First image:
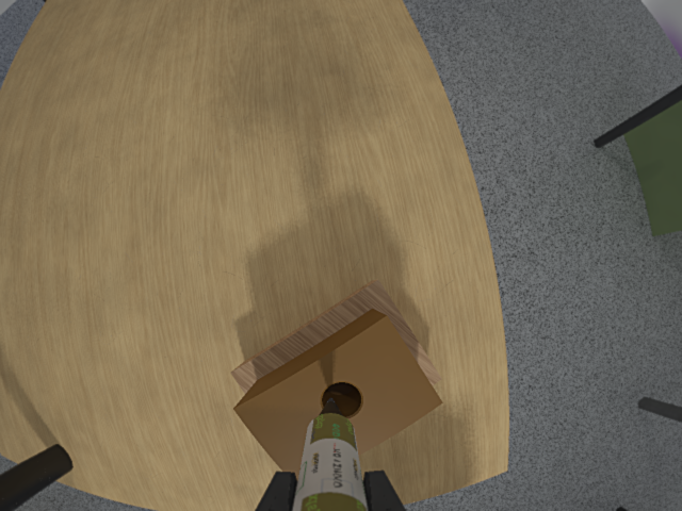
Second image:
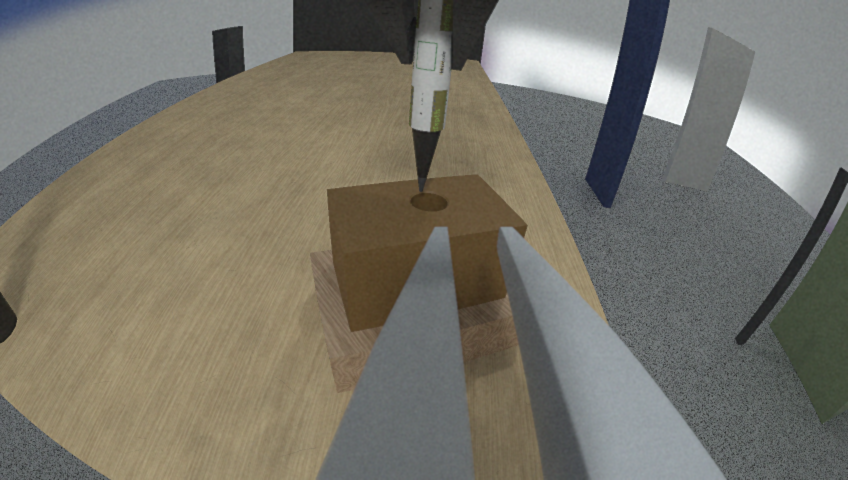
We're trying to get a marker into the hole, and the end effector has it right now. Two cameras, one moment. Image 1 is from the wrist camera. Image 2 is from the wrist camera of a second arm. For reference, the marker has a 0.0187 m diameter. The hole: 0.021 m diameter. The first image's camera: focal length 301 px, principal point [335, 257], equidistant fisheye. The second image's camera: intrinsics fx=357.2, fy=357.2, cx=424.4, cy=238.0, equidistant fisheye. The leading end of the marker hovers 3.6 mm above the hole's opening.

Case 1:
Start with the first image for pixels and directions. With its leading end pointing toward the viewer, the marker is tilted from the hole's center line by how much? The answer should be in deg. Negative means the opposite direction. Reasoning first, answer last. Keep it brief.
If it were straight, the marker would be seen about 21° from end-on
It's seen about 21° from end-on
Its back end leans 21 - 21 = 0°
Answer: 0

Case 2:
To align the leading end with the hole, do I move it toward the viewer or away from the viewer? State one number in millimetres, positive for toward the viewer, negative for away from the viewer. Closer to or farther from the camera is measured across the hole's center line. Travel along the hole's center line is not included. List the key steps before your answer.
The first image: leading end at [331, 399], hole at [341, 400]
The second image: leading end at [420, 191], hole at [429, 200]
Let g be the gap along the axis, d the offset away from the first image's camera, and s the offset to the right in the first image
s ≈ -5.6 mm
In the first image it looks -1.2 mm out along the axis: 0.37 g + 0.93 d + 0.04 s = -1.2
In the second image it looks 4.7 mm out along the axis: 0.86 g - 0.5 d - 0.06 s = 4.7
Solving: g = 3.6 mm, d = -2.5 mm
Answer: -2.5
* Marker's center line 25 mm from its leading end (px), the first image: [330, 419]
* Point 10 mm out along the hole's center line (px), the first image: [342, 408]
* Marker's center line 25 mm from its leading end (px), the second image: [424, 150]
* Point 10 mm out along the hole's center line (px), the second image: [430, 184]
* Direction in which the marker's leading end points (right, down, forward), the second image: [-0.08, 0.80, 0.59]
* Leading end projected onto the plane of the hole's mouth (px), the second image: [420, 196]
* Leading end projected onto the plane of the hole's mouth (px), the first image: [331, 397]
